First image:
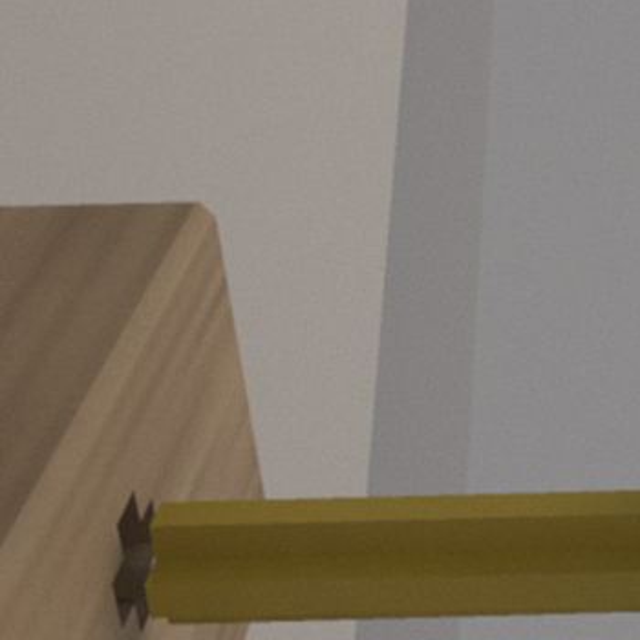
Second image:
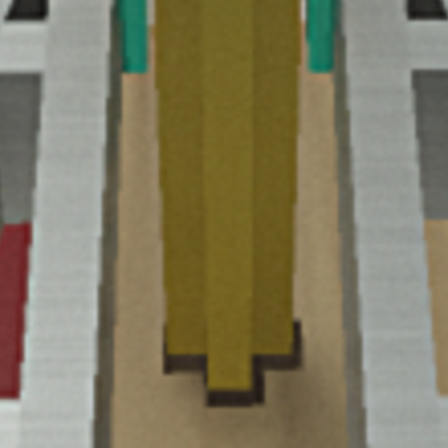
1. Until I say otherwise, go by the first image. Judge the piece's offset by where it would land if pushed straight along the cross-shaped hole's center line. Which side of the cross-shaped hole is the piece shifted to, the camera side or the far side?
The camera side, 0.7 mm.
